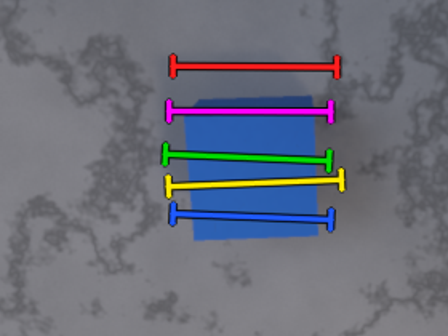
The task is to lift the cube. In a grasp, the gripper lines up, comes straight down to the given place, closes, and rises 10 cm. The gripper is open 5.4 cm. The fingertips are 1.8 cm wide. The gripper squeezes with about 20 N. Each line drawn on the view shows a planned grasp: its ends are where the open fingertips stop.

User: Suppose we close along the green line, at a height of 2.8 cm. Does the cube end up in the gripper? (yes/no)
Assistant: yes
